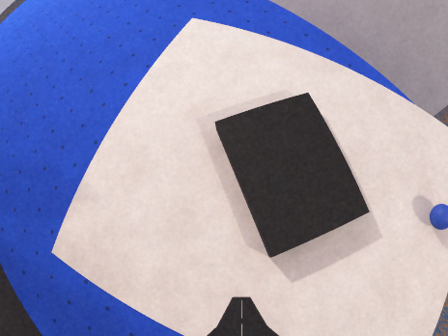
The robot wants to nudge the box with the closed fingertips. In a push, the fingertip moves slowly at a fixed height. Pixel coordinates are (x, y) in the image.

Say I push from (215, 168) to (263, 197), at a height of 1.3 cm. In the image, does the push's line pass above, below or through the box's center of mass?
Below it

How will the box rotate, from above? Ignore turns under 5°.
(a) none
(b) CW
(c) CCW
c
